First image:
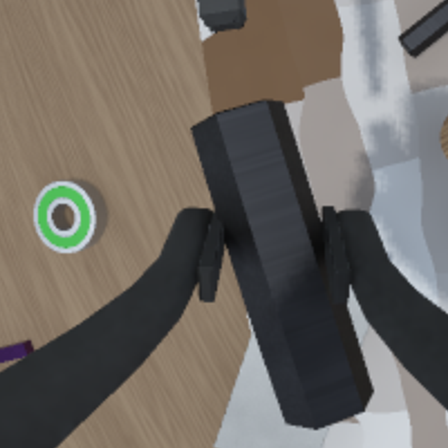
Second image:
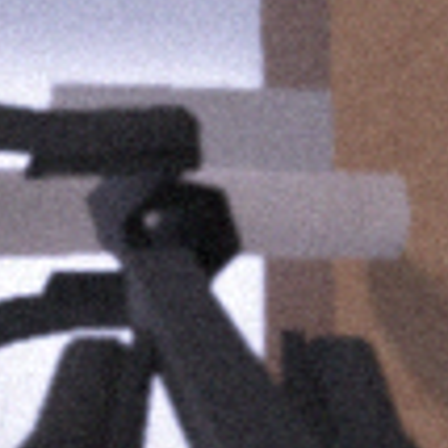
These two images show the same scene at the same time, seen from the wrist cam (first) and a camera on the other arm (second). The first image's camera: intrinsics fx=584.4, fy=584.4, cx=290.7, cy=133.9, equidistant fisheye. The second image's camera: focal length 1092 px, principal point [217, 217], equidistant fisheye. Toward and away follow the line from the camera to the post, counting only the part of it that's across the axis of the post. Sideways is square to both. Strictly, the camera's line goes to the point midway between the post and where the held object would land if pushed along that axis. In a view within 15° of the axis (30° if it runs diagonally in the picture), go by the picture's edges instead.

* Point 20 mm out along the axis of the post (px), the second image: [129, 224]
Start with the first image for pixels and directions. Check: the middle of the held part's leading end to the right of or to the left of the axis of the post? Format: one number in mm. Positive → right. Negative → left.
+0.5
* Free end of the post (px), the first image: [224, 27]
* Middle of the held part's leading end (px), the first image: [237, 113]
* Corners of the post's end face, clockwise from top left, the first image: [204, 25], [238, 20], [244, 29], [211, 34]
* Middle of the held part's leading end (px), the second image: [181, 237]
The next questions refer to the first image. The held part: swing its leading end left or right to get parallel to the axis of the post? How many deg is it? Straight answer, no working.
10.3° right
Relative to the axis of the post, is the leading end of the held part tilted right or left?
Left
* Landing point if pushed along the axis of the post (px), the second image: [203, 270]
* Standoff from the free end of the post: 12.4 mm
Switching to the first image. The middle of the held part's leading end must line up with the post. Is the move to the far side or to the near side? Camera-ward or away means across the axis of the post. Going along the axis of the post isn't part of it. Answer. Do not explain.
Near side
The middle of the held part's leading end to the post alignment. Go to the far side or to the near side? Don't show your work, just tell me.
Near side
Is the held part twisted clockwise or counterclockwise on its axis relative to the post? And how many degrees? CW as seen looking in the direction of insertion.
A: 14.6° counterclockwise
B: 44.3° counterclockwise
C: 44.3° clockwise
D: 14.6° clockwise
D
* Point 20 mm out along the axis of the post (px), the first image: [239, 161]
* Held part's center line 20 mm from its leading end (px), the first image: [275, 238]
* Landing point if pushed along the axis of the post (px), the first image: [228, 35]
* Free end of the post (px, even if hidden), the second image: [156, 275]
